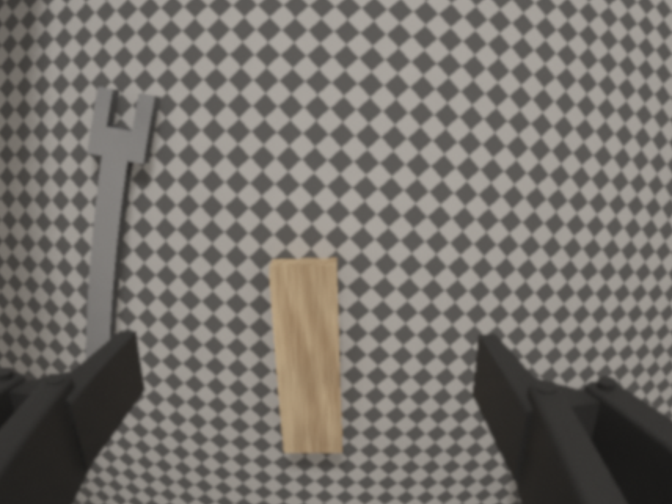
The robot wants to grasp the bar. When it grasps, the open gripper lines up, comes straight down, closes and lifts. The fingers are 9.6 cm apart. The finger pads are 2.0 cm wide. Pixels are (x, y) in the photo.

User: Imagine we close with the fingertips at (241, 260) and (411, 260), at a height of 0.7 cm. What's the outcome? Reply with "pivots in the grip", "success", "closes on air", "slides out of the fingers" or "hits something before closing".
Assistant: success
